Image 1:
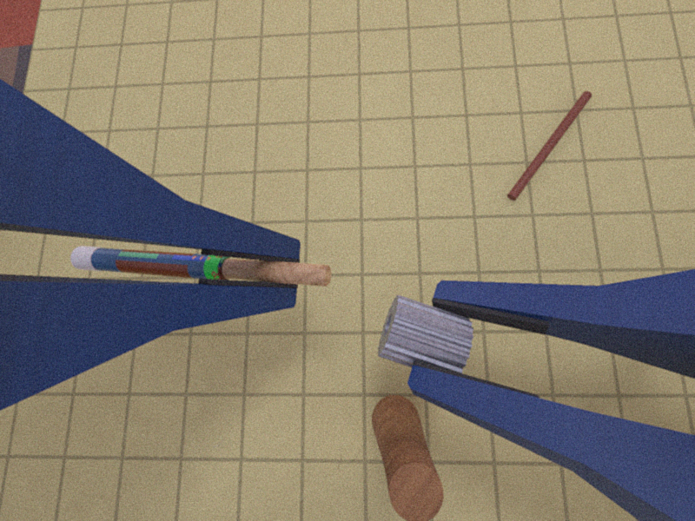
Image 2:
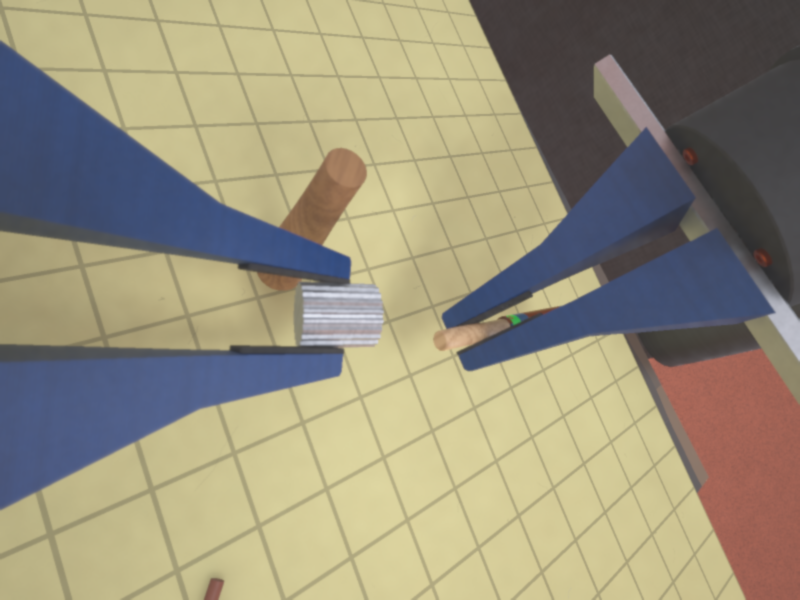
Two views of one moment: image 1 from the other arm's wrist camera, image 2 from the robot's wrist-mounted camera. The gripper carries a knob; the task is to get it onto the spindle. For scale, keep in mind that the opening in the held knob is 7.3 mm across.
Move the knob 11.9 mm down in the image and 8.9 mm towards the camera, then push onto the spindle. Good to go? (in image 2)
Not yet. Tilt the knob's tail end 9 degrees down in the image and 20 degrees towards the camera, pivoting on its leading end. Then make that move, and slide it straight on.
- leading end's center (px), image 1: (387, 325)
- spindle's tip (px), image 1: (328, 275)
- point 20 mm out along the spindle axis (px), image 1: (390, 280)
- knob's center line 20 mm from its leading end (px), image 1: (448, 345)
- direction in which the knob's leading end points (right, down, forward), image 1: [-0.95, -0.32, 0.02]
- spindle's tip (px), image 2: (439, 341)
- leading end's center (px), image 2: (372, 315)
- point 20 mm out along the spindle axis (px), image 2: (395, 350)
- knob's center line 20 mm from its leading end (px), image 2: (310, 314)
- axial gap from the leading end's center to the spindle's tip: 19.3 mm
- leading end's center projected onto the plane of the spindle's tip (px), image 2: (415, 309)
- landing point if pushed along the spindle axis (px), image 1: (329, 318)
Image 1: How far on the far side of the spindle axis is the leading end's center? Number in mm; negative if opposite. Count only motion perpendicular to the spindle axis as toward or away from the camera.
5.6
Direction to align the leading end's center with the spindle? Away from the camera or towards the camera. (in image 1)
towards
